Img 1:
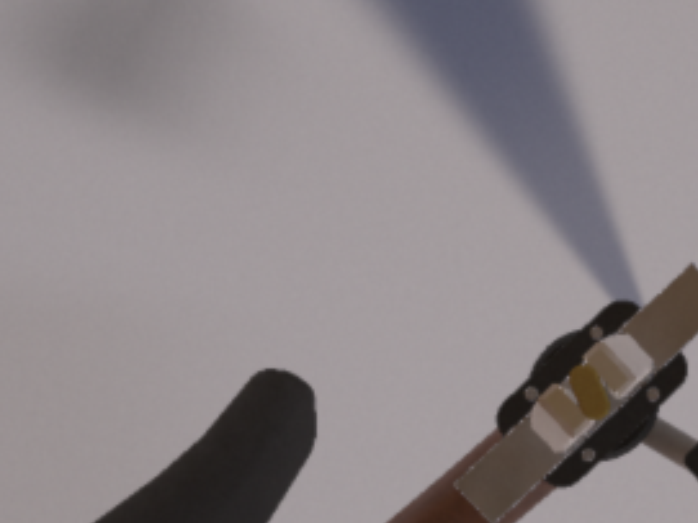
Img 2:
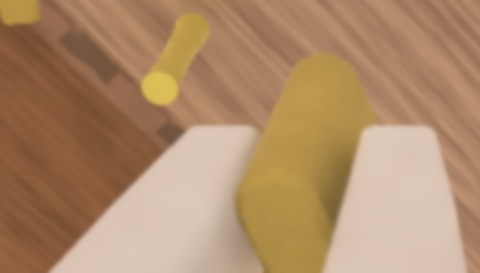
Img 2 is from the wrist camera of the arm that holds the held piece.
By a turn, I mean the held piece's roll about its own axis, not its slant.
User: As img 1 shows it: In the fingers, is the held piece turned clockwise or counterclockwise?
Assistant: clockwise
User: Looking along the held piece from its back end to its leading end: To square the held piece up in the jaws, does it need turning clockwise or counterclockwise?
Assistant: clockwise
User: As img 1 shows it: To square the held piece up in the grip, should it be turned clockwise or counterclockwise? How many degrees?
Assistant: 19.4° counterclockwise
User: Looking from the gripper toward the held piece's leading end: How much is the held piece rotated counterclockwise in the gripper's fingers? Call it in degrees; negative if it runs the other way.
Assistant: 19.4
